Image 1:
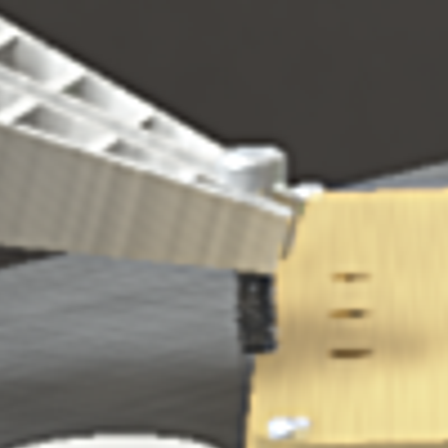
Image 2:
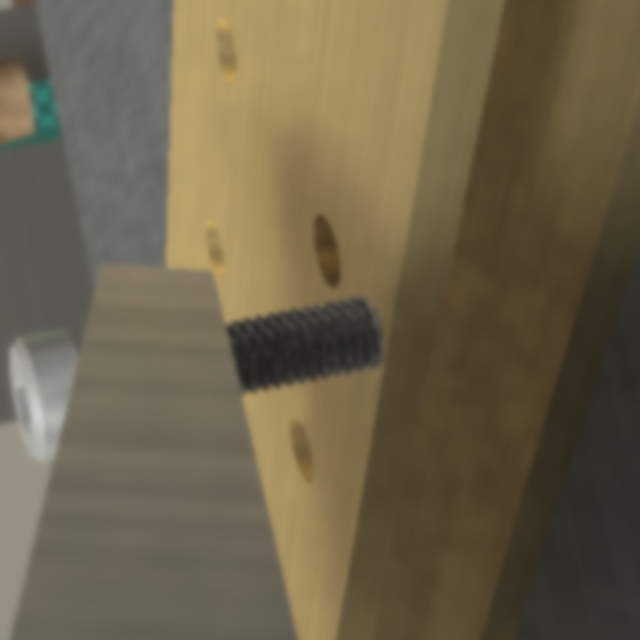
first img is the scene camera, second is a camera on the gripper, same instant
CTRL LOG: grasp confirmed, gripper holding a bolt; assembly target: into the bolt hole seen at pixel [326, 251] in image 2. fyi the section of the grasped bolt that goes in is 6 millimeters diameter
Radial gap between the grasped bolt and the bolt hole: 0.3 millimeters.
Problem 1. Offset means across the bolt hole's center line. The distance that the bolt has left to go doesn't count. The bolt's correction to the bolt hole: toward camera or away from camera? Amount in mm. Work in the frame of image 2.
Away from camera, 11.1 mm.

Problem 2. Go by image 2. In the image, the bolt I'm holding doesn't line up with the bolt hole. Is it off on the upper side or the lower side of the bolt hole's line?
lower

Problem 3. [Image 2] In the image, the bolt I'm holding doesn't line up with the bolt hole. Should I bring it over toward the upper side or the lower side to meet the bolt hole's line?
upper
